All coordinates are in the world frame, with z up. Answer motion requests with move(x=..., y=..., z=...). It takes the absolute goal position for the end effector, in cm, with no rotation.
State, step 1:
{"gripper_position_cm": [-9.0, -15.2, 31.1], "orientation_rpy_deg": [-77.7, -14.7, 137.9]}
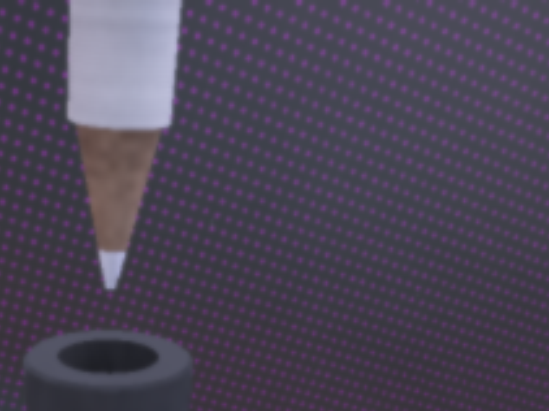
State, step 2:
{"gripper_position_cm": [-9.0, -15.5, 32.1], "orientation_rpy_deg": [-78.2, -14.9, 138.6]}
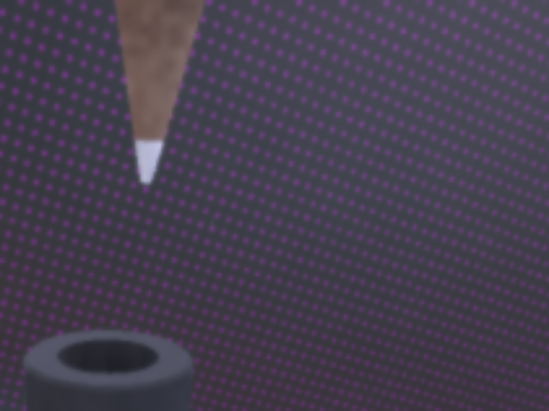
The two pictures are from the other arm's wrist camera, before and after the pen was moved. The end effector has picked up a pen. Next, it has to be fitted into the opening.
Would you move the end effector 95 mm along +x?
move(x=0.5, y=-15.5, z=32.1)
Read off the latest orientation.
[-78.2, -14.9, 138.6]
